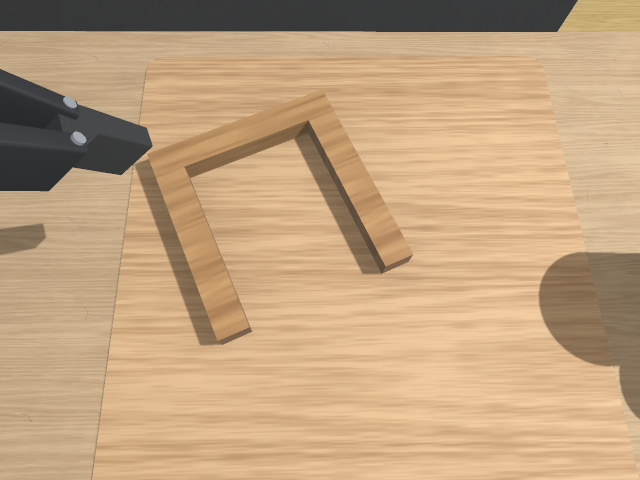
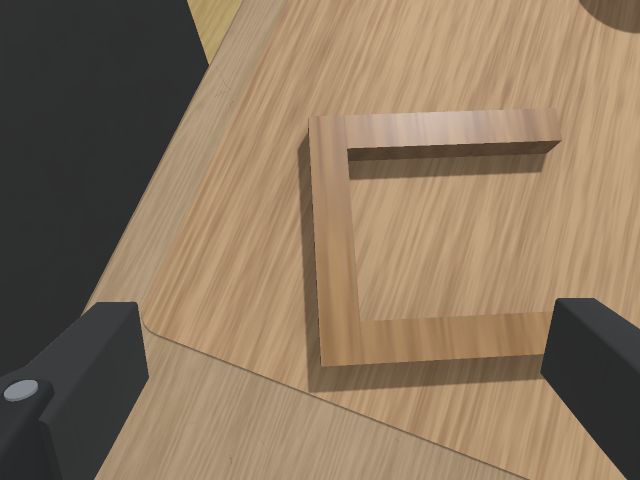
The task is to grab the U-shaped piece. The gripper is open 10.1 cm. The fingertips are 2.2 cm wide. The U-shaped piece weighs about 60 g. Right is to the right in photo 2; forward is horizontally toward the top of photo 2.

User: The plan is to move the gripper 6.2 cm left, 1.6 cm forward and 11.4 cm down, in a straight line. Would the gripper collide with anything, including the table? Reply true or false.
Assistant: true

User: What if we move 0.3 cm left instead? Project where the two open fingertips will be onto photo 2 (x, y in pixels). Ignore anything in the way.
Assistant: (129, 341) and (533, 337)
